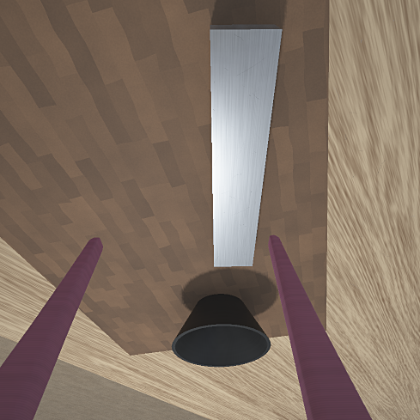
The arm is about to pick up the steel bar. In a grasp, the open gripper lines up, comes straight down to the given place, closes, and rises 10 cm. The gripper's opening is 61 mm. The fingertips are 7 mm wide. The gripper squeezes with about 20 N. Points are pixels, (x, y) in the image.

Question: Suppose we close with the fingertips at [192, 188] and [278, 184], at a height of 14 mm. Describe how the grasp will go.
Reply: It's held firmly, and lifts cleanly.
